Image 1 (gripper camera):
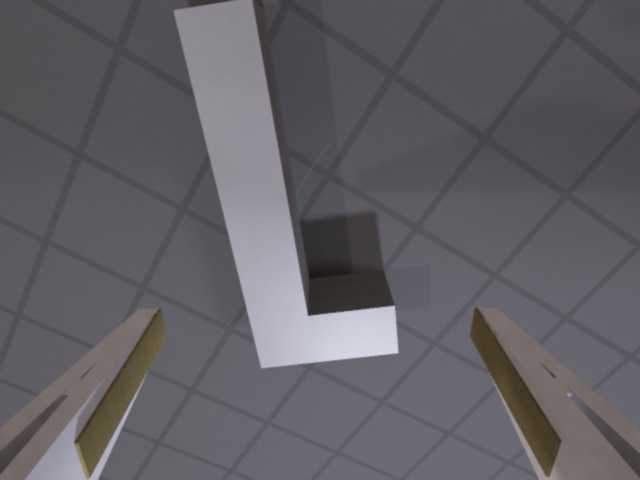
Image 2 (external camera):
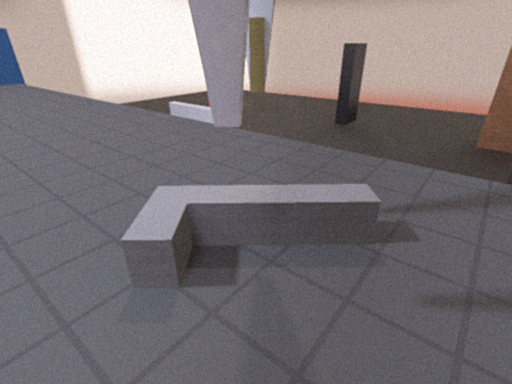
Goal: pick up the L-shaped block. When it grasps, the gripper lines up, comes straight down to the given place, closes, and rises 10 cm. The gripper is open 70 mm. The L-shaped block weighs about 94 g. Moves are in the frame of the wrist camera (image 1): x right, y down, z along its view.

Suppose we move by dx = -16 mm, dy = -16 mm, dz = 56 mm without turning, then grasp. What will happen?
It's held firmly, and lifts cleanly.

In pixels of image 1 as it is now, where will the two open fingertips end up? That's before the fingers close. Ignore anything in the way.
(177, 247) and (370, 247)

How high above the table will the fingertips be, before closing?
24 mm

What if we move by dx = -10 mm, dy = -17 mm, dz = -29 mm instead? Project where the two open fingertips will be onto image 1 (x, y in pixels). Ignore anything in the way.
(26, 254) and (474, 253)

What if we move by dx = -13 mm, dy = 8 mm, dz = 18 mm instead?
(142, 337) and (400, 337)

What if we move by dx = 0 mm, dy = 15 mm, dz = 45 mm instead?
(214, 339) and (422, 339)
